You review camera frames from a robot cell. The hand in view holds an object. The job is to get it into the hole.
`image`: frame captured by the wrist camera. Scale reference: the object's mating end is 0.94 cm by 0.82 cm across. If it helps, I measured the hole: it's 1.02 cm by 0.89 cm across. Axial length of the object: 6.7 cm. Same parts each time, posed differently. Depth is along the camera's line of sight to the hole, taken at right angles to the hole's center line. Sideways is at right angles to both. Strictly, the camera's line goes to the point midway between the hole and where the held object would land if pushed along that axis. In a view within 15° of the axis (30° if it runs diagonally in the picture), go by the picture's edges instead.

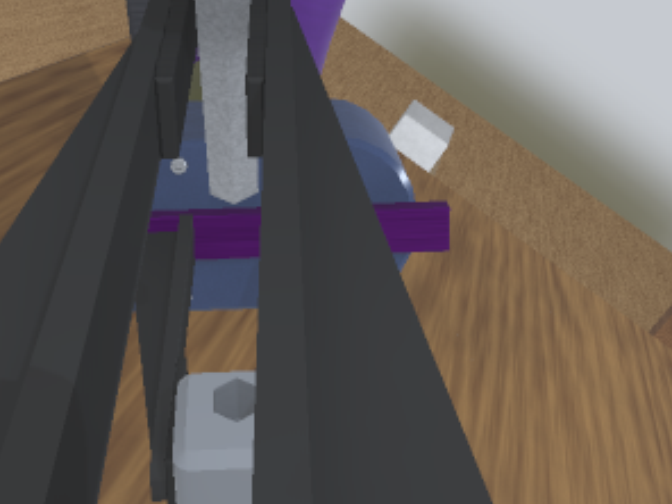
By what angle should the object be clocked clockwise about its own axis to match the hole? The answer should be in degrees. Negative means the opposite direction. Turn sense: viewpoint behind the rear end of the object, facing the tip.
0.3
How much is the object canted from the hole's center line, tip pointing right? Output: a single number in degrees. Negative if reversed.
0.8
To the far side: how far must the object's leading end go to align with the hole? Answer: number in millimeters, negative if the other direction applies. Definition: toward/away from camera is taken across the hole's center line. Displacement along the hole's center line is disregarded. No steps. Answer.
-4
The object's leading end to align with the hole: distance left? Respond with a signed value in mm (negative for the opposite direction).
1
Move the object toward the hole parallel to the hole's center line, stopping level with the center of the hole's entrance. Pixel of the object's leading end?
(240, 381)
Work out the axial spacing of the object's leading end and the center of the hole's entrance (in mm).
48 mm

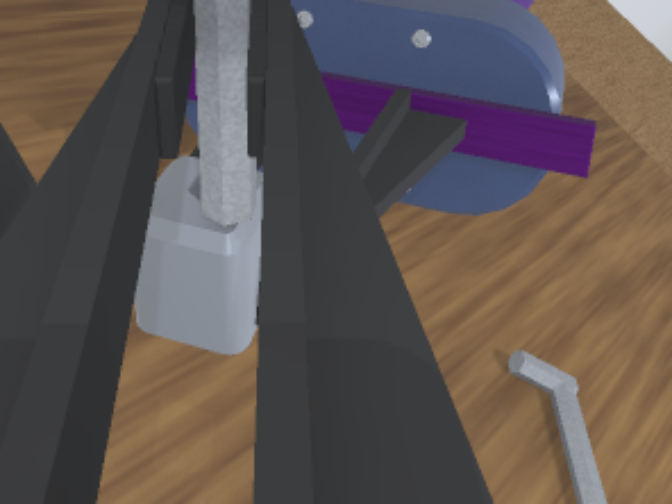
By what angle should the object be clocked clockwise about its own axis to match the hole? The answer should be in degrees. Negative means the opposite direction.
10.2
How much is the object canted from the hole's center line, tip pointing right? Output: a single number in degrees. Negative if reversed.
-0.2
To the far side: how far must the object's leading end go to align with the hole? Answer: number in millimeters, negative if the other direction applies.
7
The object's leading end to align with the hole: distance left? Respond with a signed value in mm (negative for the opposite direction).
2
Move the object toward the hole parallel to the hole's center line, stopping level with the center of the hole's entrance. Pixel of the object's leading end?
(229, 213)
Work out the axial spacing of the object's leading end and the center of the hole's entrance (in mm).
1 mm

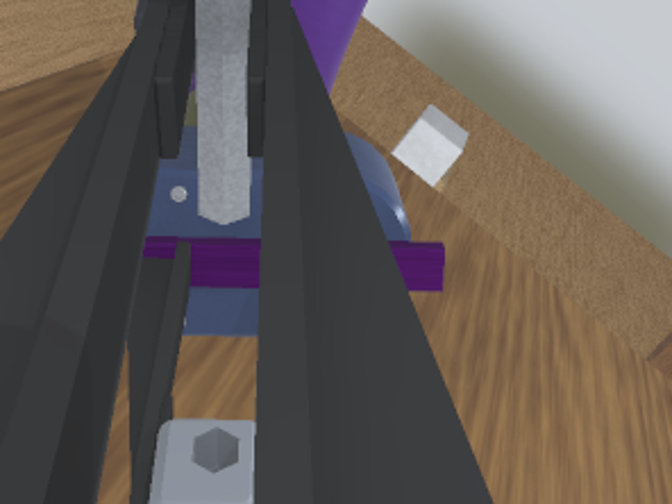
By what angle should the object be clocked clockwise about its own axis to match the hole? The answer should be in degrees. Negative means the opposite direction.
0.0
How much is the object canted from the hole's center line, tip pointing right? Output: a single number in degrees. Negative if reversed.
0.0
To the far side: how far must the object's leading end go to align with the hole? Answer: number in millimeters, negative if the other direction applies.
0
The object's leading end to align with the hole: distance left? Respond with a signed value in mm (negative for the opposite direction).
2
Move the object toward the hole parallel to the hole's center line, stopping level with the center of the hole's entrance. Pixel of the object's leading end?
(225, 448)
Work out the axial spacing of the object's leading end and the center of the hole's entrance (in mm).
59 mm

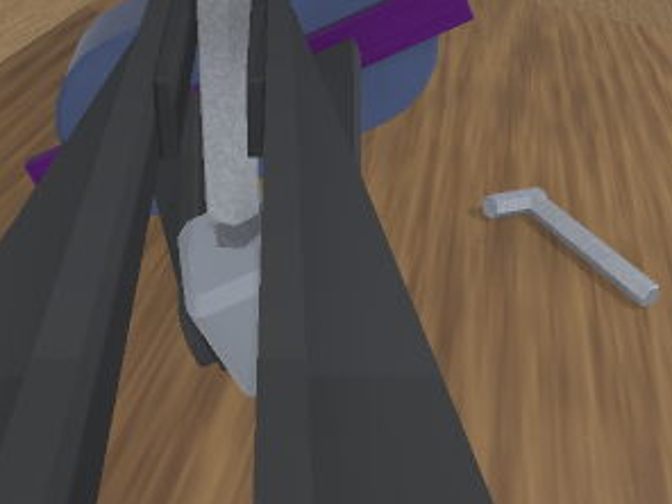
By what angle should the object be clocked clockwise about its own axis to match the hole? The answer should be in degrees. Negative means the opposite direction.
-0.8
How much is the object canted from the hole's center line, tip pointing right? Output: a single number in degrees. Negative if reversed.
-22.2
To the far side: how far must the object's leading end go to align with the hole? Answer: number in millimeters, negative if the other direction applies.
-2
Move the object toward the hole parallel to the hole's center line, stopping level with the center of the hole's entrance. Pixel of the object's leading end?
(237, 219)
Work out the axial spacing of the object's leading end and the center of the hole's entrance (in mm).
2 mm

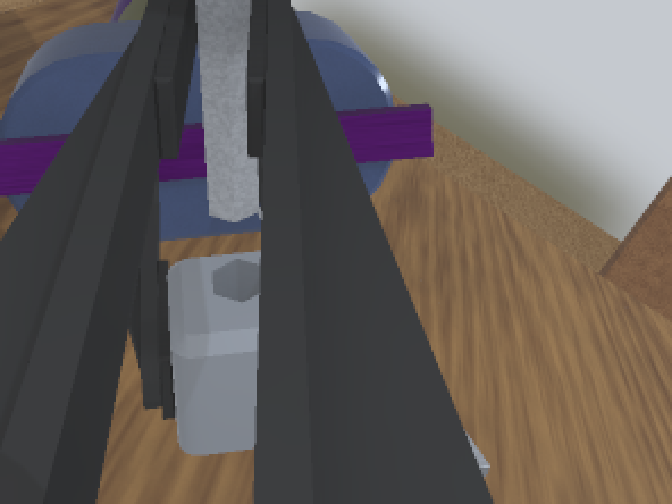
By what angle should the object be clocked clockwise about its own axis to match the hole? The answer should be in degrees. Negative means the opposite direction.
-2.3
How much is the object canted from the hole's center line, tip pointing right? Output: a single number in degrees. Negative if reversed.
0.5
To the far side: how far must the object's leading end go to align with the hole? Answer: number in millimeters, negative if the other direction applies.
-7
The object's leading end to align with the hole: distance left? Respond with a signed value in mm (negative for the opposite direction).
-1
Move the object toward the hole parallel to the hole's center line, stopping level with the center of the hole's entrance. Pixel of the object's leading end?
(235, 252)
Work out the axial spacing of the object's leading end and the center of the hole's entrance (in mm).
10 mm
